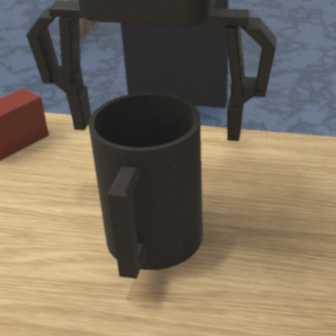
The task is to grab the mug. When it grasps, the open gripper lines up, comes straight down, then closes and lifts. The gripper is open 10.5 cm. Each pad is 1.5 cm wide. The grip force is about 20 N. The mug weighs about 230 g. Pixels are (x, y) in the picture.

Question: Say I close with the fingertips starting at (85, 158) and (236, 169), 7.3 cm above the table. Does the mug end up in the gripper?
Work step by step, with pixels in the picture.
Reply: Way in: clear.
The fingers overlap it by 3.0 cm from their tips.
Width at the pads: 7.2 cm
Once gripped, the pads press on it head-on.
Weight: about 230 g
Center of mass: (148, 193), 0.2 cm horizontally from the middle of where it's gripped
The pads can hold that.
Answer: Yes
